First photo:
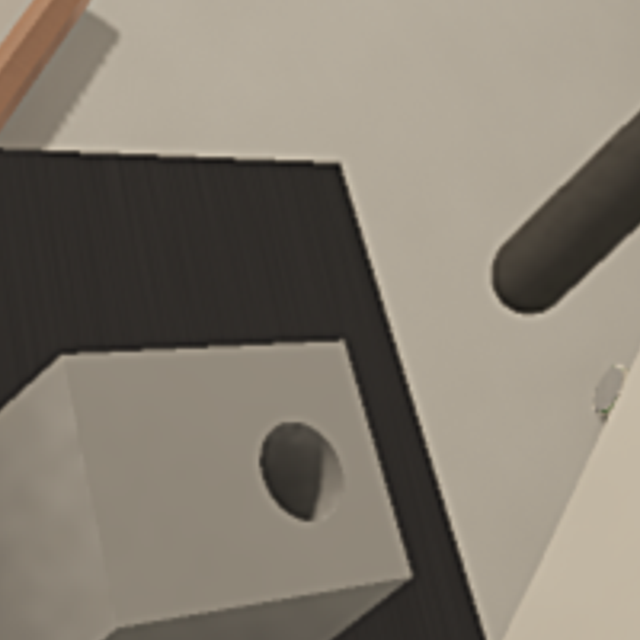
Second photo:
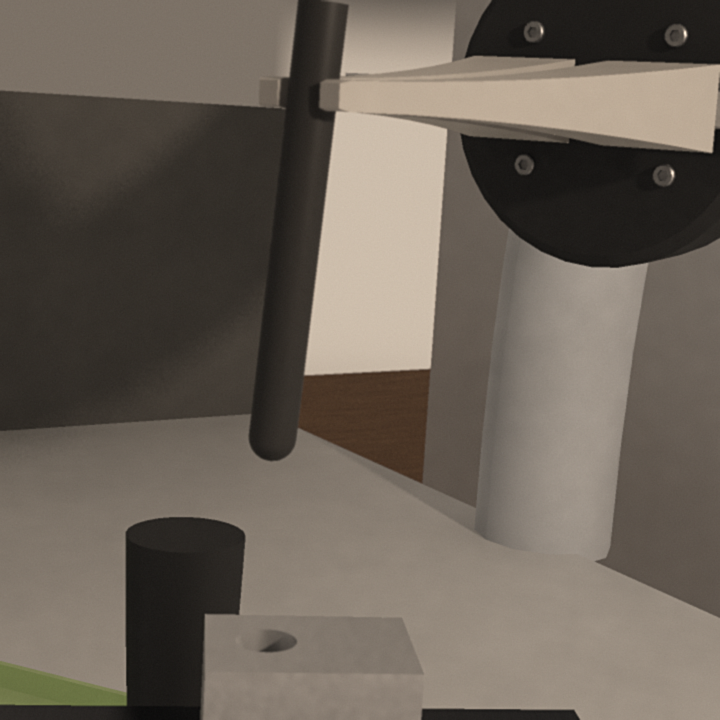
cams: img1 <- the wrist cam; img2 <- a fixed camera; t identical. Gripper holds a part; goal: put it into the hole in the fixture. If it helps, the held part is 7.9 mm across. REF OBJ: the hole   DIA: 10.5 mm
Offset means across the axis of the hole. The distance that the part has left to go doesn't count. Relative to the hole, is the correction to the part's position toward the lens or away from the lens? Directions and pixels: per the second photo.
Away from the lens
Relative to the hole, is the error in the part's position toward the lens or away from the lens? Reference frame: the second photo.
Toward the lens
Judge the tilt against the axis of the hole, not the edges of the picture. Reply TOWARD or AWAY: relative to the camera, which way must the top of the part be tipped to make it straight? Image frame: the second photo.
AWAY
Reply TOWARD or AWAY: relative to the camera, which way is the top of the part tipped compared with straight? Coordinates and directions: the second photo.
TOWARD
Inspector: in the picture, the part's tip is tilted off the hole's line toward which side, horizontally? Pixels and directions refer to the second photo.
Left
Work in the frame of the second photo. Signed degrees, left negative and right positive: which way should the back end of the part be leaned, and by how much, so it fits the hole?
-4°
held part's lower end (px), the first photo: [507, 294]
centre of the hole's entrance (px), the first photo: [302, 470]
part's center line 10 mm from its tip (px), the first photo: [569, 235]
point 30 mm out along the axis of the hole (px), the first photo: [491, 315]
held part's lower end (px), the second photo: [269, 459]
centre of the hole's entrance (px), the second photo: [266, 640]
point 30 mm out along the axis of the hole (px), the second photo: [275, 469]
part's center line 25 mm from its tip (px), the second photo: [287, 312]
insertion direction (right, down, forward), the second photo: [-0.06, 0.98, 0.17]
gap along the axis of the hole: 31.9 mm
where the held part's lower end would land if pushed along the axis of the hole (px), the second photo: [260, 642]
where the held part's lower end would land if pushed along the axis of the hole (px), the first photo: [307, 460]
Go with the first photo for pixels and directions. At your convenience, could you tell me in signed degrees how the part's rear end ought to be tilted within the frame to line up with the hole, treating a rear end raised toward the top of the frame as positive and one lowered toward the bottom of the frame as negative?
-3°
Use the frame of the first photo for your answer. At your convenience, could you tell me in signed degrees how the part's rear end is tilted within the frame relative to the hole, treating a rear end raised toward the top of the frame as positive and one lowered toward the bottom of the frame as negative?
+3°
